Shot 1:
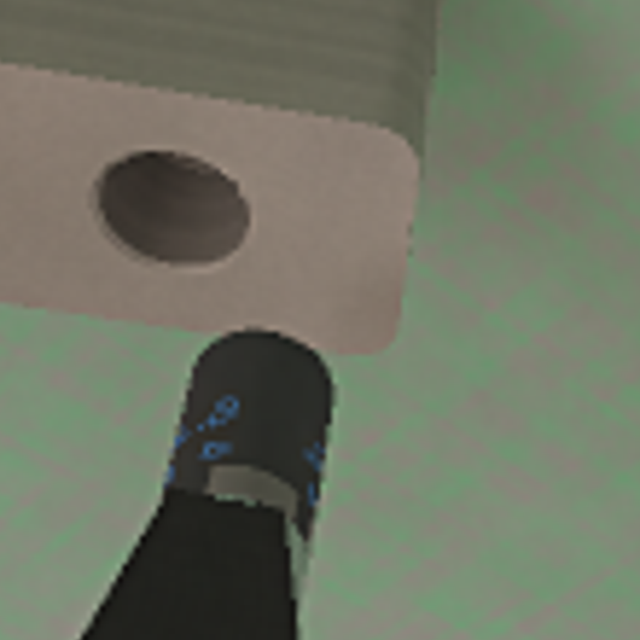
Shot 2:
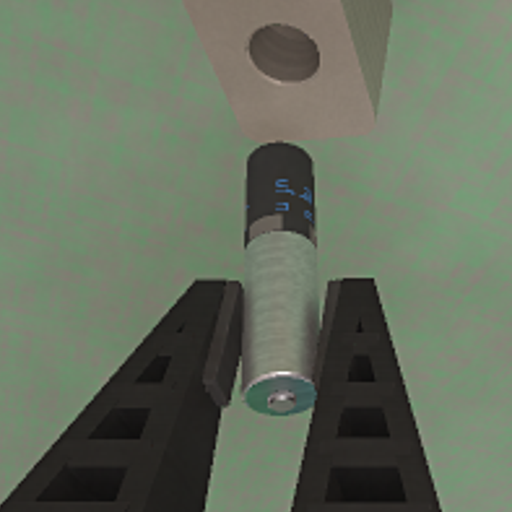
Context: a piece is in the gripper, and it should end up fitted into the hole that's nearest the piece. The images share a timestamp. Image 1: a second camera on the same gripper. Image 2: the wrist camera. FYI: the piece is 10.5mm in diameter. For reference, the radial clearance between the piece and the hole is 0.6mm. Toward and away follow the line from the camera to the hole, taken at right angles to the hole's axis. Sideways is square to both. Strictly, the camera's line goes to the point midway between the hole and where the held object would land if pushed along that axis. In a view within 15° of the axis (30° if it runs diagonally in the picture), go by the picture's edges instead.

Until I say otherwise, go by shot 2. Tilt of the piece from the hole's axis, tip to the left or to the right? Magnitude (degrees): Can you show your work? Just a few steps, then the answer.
Tip at (280, 164)
30 mm back along its center line: (281, 312)
If it were straight, that would be at (244, 314)
The difference has a component of 35.1 px to the right
At about 7.32 px/mm, that's 35.1 / 7.32 = 4.8 mm
Its tail end leans asin(4.8 / 30) = 9° that way, so its tip points to the left
Answer: left, 9°
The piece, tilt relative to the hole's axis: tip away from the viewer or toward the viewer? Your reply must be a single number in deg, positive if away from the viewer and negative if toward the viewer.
4
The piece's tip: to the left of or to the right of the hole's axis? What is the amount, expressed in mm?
right, 3.6 mm
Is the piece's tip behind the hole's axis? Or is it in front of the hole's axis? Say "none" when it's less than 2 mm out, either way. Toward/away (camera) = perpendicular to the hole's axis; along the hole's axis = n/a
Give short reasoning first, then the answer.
Shot 2: tip at (280, 164), hole at (284, 56)
Shot 1: tip at (263, 385), hole at (173, 214)
Let g be the gap along the axis, d the offset away from shot 2's camera, and s the offset to the right in shot 2
s ≈ 3.6 mm
In shot 2 it looks 16.7 mm out along the axis: 0.64 g + 0.77 d - 0.01 s = 16.7
In shot 1 it looks 9.3 mm across the axis (right is positive): 0.95 d + 0.3 s = 9.3
Solving: g = 15.7 mm, d = 8.7 mm
Answer: behind
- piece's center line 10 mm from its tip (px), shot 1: (247, 468)
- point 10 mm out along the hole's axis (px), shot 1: (150, 303)
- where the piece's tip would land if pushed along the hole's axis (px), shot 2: (295, 100)
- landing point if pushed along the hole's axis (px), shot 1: (292, 241)
